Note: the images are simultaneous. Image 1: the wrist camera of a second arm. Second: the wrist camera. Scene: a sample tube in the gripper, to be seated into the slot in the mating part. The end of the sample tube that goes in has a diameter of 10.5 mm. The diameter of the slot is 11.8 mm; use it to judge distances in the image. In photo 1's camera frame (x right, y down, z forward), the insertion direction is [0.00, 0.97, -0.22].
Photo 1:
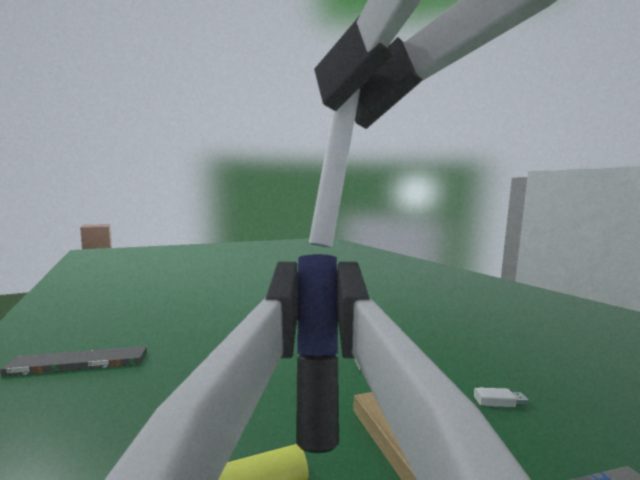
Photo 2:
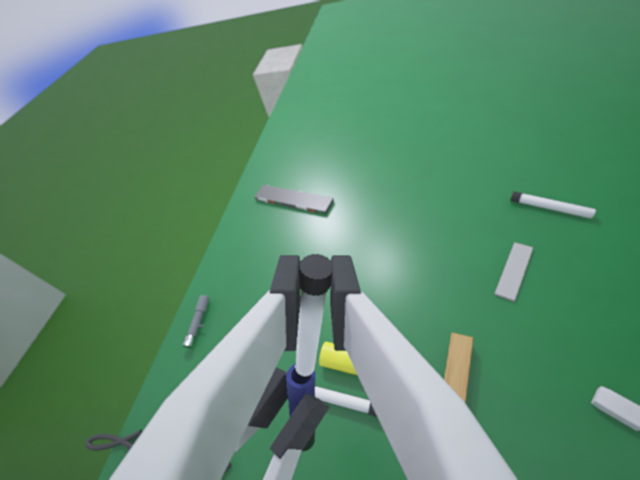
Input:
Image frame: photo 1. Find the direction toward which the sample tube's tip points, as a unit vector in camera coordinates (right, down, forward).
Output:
[-0.18, 0.98, -0.13]

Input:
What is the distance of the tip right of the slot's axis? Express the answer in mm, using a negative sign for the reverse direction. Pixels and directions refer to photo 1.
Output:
+1

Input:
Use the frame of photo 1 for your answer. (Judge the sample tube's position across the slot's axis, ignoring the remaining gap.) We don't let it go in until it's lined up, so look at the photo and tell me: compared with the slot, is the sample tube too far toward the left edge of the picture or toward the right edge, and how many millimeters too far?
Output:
Toward the right edge, 1 mm

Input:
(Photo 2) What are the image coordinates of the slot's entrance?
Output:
[301, 375]

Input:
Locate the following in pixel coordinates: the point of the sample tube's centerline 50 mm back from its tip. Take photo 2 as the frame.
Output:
[310, 317]

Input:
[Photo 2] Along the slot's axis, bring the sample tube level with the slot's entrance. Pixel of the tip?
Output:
[305, 374]

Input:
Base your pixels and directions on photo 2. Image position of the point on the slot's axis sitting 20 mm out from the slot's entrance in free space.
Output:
[300, 352]

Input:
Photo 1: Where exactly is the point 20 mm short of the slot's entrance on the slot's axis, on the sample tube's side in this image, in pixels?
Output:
[317, 213]

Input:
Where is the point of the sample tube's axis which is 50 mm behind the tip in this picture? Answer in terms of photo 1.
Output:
[339, 138]

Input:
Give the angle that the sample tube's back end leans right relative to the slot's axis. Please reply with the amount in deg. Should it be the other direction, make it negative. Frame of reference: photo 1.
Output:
+10

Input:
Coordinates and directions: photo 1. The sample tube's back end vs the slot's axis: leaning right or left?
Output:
right

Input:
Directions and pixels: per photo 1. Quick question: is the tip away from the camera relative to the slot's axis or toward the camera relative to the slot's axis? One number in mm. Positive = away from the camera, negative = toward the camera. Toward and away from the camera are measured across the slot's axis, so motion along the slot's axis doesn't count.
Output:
+2

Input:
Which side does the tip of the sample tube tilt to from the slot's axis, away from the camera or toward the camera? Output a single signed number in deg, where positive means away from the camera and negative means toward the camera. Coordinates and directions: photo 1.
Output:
+5

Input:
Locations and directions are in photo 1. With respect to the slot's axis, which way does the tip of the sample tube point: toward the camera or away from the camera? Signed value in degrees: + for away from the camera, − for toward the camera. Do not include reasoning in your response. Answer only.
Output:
+5

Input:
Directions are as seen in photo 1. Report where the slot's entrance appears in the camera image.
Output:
[317, 258]

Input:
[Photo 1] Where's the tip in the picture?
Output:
[320, 245]

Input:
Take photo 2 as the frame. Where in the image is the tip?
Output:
[304, 367]

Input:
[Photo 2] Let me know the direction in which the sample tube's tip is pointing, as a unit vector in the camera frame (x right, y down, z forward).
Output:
[-0.08, 0.71, 0.70]

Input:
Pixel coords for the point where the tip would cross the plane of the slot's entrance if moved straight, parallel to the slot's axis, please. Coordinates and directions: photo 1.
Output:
[320, 258]

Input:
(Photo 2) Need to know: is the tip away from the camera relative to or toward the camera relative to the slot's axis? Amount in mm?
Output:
away, 1 mm

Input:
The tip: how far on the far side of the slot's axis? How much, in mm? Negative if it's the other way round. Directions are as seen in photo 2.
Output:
+1

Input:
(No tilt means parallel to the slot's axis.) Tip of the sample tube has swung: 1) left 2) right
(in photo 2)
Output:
1

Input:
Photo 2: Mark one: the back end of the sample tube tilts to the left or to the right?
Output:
right
